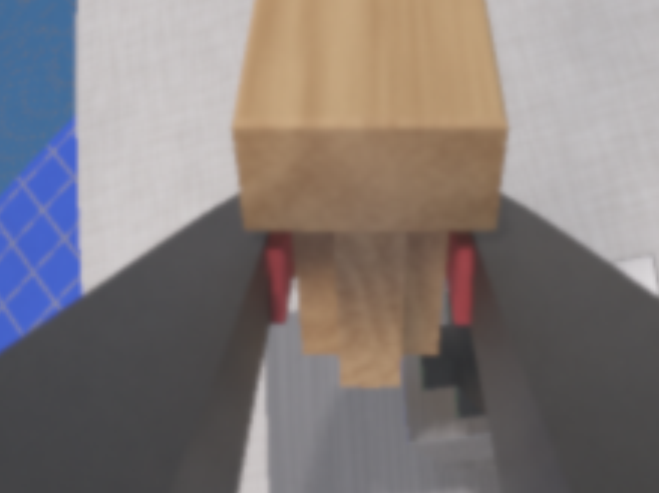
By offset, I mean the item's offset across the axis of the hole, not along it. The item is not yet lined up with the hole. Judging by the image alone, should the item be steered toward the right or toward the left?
Toward the right
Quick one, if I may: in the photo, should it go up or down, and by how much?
Up, 2.1 mm
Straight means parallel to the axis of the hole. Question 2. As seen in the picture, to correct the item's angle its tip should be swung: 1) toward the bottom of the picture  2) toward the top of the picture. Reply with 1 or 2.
2
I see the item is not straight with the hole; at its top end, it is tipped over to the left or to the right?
It is tipped to the right.
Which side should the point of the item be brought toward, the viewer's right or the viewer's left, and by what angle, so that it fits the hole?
The viewer's right, 16°
